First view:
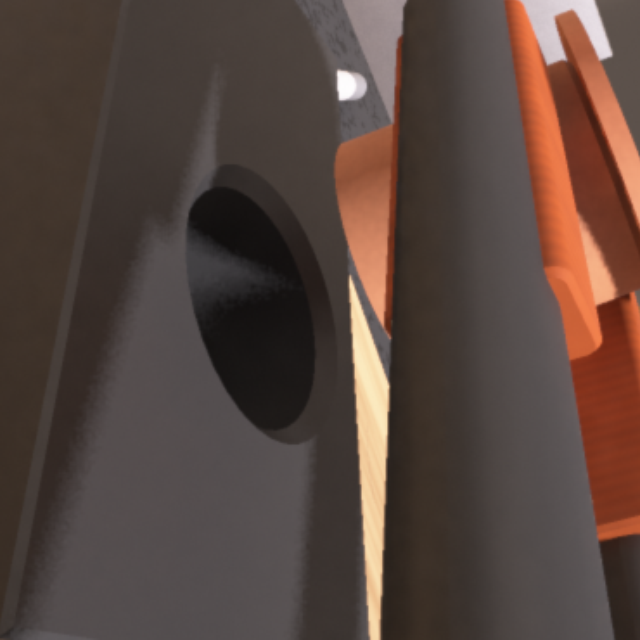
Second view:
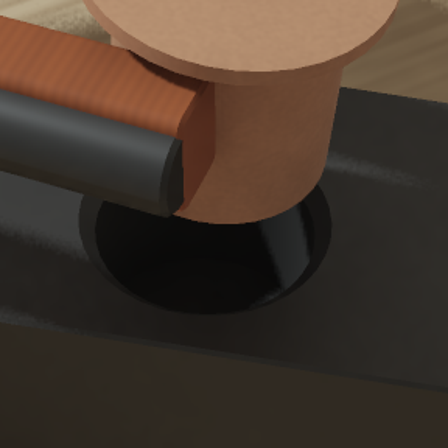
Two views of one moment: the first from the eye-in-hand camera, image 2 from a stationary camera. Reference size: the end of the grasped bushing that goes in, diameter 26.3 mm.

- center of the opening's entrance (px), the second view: (205, 219)
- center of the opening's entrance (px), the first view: (272, 298)
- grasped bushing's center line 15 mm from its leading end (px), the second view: (228, 46)
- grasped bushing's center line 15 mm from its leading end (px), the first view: (514, 205)
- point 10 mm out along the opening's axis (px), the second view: (207, 162)
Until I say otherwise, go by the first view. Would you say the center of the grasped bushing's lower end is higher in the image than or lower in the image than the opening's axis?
higher
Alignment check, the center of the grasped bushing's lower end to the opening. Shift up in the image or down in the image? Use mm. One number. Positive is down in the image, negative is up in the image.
+1
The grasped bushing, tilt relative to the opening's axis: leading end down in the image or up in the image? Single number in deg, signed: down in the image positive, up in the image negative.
+2
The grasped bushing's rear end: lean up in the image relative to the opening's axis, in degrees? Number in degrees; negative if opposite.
+2
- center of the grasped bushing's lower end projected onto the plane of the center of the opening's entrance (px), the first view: (273, 290)
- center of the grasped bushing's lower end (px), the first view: (388, 252)
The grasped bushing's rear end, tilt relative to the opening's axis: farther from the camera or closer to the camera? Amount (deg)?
3° farther
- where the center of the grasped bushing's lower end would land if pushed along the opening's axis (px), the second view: (214, 222)
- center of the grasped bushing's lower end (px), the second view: (217, 140)
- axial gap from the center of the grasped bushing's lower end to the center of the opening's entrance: 14 mm
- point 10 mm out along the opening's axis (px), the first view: (354, 271)
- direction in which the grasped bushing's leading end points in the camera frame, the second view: [-0.13, 0.56, 0.82]
